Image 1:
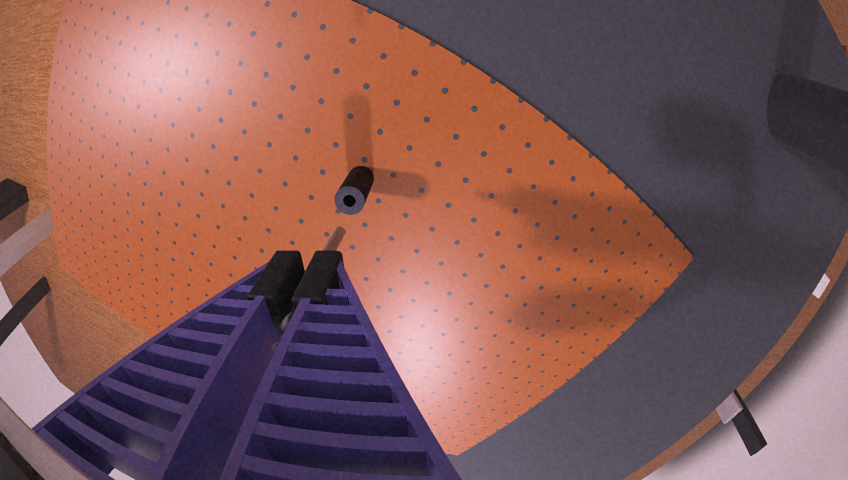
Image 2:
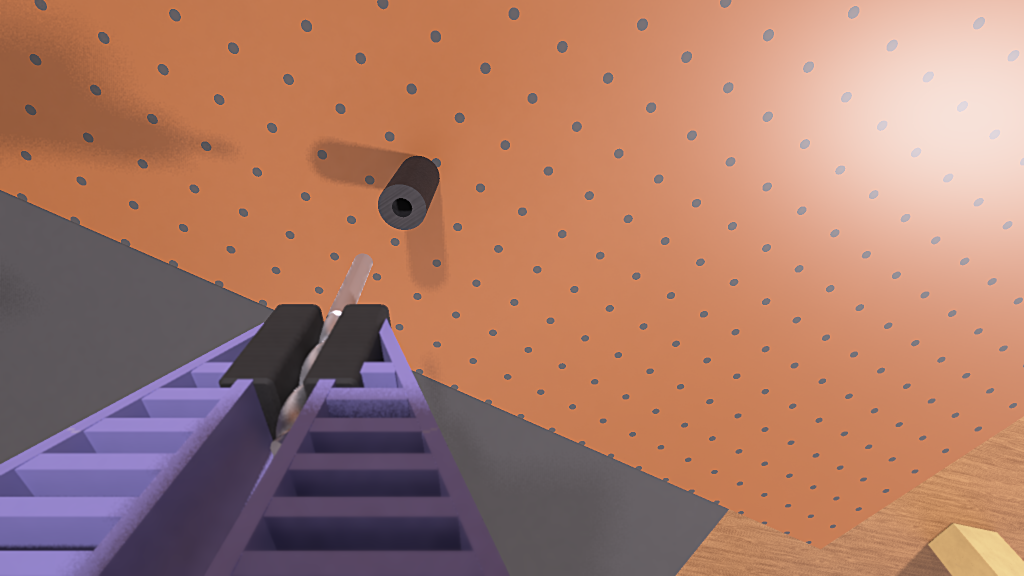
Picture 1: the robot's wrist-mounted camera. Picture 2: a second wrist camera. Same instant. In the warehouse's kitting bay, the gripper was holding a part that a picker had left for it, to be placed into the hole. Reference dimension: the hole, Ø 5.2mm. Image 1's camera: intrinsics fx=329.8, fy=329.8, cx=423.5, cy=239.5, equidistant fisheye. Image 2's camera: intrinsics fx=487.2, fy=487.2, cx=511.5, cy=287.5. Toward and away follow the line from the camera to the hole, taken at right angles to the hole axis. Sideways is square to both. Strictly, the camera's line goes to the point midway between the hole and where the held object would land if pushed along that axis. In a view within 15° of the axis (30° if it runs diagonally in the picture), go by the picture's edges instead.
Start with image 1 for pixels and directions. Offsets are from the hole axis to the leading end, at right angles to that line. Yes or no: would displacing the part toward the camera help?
No

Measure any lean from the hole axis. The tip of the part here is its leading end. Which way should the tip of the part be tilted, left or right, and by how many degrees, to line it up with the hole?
Left, 3 degrees

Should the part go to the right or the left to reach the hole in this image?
The left

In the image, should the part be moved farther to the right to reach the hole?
No

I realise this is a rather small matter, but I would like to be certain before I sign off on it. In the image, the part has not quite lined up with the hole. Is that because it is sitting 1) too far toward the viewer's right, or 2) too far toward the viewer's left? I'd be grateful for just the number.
1
